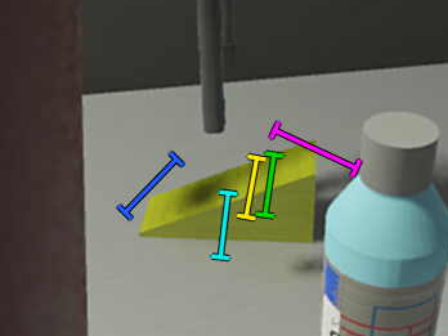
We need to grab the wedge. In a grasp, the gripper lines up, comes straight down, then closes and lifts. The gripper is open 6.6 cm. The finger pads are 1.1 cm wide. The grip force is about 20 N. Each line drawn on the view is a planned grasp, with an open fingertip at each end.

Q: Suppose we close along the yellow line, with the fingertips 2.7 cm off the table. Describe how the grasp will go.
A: It's held firmly, and lifts cleanly.
